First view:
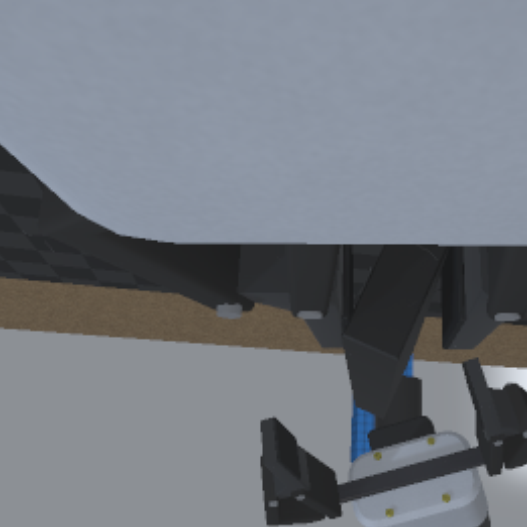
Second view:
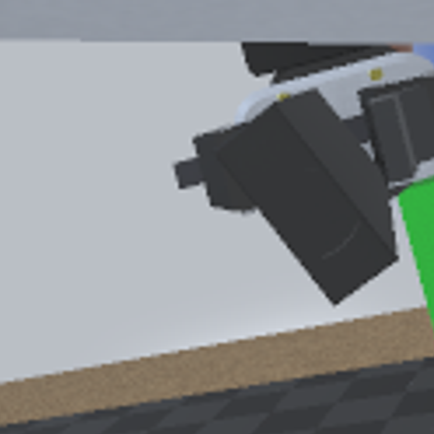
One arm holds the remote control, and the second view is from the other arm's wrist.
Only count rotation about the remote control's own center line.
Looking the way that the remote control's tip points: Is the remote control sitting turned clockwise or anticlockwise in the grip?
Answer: clockwise
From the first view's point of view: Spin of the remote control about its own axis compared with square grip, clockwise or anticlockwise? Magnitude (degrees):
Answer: 24 deg clockwise
